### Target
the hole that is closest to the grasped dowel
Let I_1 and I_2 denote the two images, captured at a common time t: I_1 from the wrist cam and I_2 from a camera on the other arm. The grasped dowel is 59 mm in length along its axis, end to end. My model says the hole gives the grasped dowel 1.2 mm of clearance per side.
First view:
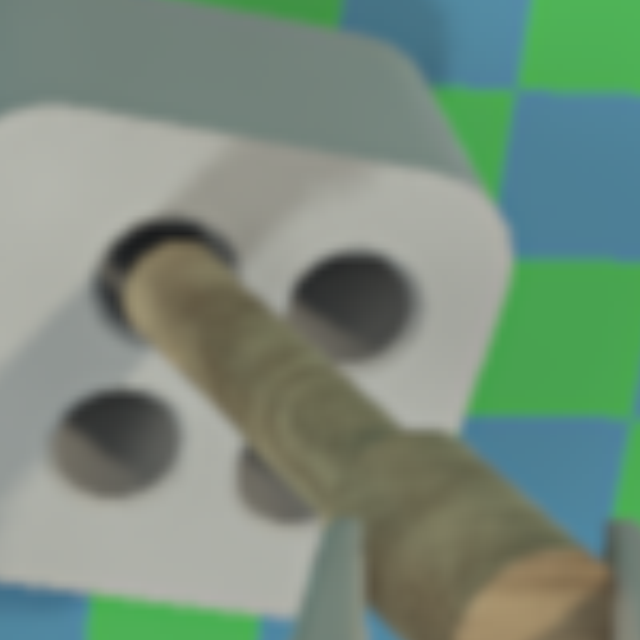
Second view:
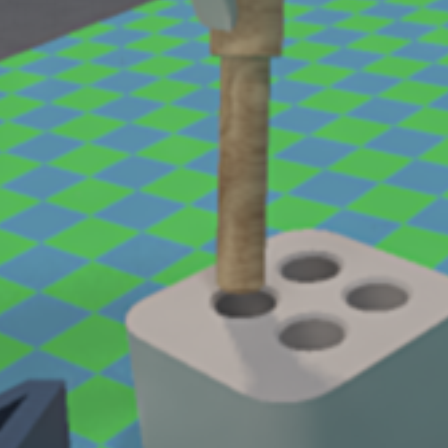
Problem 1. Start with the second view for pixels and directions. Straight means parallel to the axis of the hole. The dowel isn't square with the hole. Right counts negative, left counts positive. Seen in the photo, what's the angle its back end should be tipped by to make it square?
6°
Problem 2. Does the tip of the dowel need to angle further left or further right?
Further right
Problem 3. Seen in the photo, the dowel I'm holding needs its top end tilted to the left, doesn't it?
Yes
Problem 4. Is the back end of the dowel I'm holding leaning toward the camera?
No.
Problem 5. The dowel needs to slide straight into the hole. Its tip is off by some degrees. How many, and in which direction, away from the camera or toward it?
15 degrees, toward the camera.
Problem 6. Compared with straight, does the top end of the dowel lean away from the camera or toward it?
away
